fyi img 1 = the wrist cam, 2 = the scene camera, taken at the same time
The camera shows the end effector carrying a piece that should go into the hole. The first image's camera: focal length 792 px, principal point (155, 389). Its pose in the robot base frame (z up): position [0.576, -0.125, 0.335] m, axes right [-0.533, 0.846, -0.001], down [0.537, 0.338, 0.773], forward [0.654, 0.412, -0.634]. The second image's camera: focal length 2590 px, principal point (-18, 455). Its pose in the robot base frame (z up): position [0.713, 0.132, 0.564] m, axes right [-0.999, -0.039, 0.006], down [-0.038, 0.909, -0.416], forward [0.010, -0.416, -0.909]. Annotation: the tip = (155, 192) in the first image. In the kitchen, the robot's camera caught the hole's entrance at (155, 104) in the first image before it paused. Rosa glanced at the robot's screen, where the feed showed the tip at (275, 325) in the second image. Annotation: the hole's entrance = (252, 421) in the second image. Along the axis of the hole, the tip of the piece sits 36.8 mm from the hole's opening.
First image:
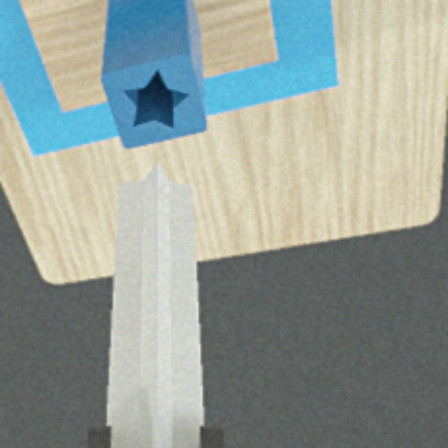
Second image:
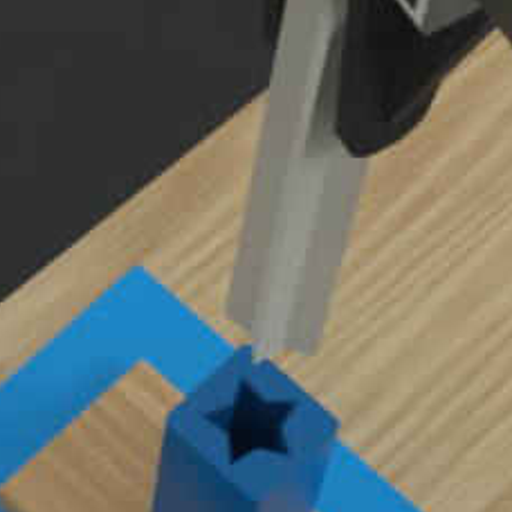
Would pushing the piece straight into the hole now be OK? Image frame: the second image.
Yes. It's lined up and straight, so push it straight in.

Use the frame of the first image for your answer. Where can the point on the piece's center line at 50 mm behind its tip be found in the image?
(154, 356)

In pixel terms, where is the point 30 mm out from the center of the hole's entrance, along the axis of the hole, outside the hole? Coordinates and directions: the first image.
(155, 174)

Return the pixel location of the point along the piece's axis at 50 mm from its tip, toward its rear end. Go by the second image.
(313, 166)

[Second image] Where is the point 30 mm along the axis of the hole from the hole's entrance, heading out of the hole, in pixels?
(271, 344)

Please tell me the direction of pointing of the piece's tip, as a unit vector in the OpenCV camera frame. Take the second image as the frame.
[-0.01, 0.42, 0.91]

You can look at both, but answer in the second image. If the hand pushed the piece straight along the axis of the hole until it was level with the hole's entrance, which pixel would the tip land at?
(253, 421)

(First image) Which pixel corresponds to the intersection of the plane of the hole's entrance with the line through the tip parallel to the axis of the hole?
(155, 103)
